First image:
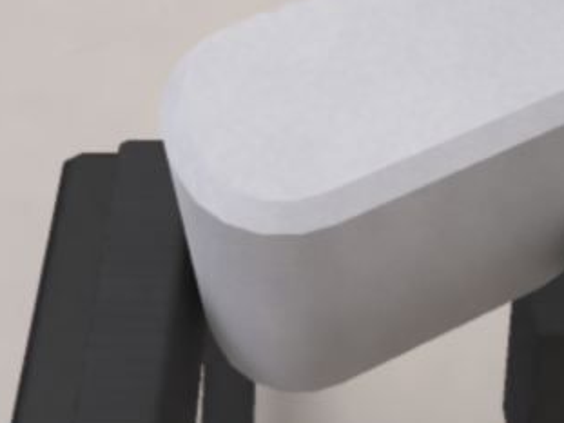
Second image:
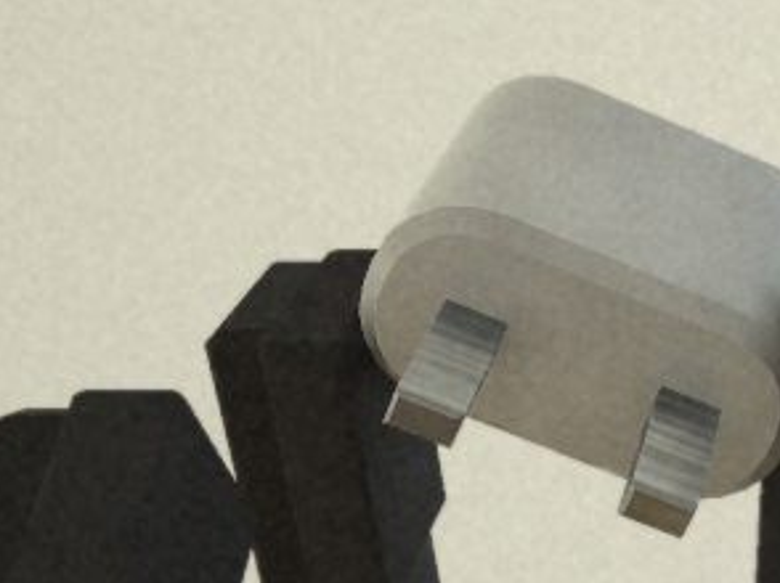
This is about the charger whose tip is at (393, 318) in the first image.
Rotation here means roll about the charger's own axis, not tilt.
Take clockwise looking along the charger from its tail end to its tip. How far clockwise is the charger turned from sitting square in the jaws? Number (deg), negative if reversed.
-27.1
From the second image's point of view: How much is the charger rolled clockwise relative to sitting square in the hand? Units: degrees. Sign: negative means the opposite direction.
27.1
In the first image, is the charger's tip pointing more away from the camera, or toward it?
away
